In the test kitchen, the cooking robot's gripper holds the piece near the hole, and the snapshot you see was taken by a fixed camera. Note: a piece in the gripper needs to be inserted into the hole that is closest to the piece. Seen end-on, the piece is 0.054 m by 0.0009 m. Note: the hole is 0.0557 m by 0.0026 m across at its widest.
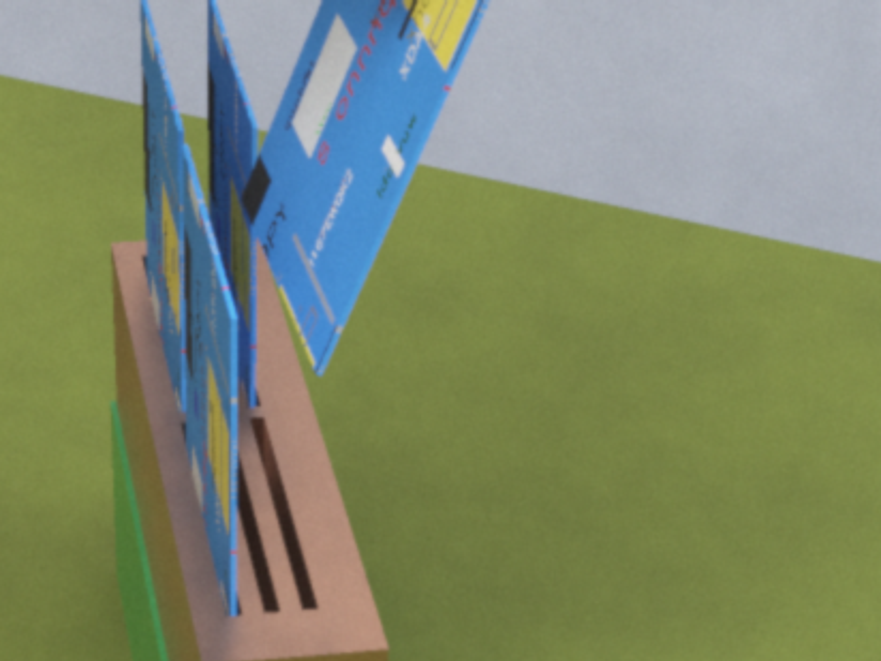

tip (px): [278, 283]
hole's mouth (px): [282, 508]
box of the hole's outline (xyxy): [249, 416, 318, 610]
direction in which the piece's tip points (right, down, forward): [-0.37, 0.75, 0.54]
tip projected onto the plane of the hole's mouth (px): [275, 509]
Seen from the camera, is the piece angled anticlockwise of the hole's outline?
Yes
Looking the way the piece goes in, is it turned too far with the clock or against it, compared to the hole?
Against it
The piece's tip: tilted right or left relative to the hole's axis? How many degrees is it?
left, 20.8°
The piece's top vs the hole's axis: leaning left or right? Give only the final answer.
right
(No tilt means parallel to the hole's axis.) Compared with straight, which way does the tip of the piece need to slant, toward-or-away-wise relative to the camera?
Away from the camera
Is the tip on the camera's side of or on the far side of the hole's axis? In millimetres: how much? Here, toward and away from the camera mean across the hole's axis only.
camera's side, 0.4 mm
